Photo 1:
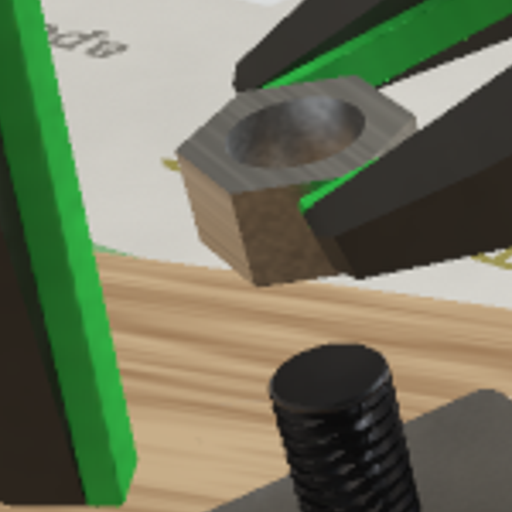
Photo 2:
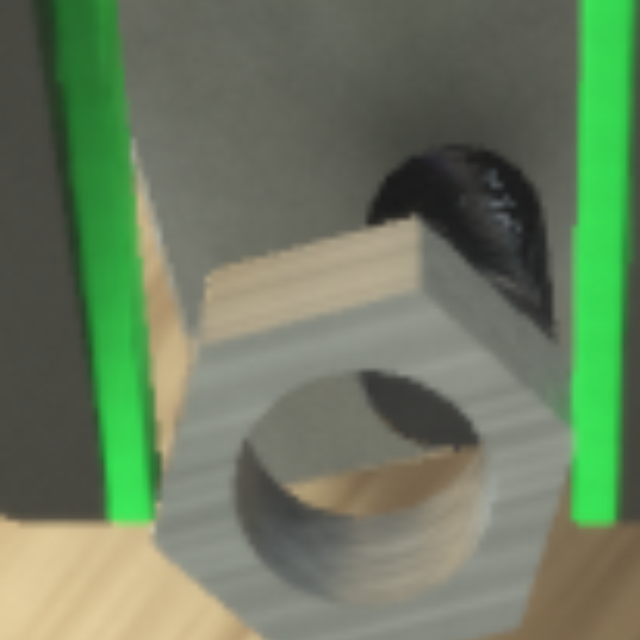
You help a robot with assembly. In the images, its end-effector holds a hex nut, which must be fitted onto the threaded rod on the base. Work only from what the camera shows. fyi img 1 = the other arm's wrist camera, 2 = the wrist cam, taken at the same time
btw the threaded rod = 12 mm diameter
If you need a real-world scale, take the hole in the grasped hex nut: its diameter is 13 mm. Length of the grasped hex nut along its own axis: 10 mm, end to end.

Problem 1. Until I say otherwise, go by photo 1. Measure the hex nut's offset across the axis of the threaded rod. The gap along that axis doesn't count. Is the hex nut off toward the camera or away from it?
away
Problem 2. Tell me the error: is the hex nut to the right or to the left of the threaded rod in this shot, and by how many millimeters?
To the right, 2.3 millimeters
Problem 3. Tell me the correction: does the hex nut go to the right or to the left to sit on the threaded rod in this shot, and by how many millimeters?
To the left, 2.3 millimeters
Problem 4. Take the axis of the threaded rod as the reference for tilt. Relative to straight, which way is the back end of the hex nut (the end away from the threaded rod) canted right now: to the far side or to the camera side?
Camera side
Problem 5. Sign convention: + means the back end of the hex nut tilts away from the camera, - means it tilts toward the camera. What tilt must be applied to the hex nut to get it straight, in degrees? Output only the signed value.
+1.6
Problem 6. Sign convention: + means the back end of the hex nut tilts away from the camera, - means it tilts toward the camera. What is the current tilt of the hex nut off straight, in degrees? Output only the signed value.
-1.6
